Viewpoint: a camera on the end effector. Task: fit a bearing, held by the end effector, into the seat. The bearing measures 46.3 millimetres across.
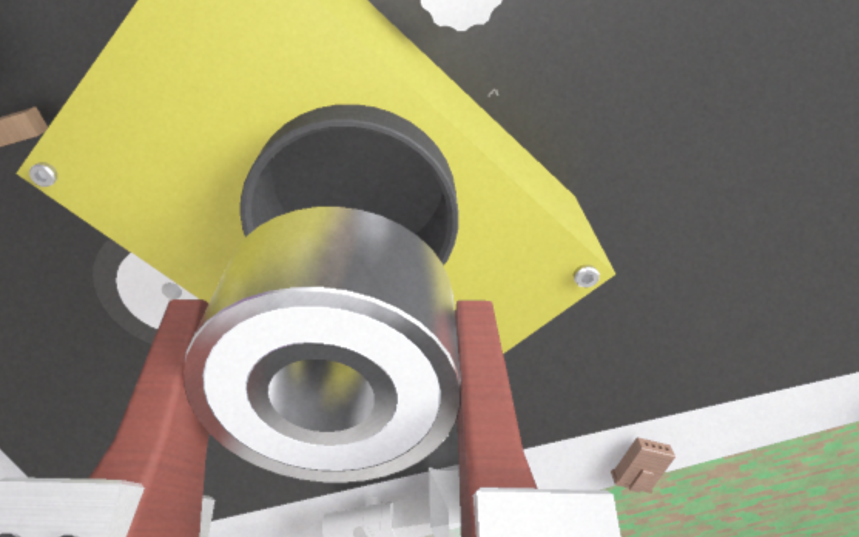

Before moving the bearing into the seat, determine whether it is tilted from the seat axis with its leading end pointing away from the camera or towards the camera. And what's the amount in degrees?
2.4° towards

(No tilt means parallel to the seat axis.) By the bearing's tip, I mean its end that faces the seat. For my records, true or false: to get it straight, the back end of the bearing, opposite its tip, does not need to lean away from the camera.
True

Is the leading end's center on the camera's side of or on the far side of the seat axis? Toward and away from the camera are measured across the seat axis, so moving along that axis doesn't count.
Far side

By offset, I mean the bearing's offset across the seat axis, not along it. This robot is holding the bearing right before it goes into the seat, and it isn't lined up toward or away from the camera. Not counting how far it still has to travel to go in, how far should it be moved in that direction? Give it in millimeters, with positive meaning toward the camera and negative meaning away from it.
+4 mm

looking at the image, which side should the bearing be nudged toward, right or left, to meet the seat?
left

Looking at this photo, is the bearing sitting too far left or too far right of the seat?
It's sitting too far right.

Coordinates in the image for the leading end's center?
[337, 303]

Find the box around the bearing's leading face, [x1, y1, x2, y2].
[223, 207, 452, 383]

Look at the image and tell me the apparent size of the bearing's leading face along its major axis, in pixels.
231

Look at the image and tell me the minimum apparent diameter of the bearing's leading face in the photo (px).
175

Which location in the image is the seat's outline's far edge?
[333, 299]

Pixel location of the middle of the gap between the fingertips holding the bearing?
[333, 311]

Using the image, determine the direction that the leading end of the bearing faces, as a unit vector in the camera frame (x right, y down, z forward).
[0.04, -0.46, 0.89]

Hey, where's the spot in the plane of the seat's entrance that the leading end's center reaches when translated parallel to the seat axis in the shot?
[350, 239]

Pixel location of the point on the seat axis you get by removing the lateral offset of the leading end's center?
[335, 285]

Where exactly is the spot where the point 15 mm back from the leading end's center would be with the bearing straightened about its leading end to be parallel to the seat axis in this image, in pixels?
[326, 360]
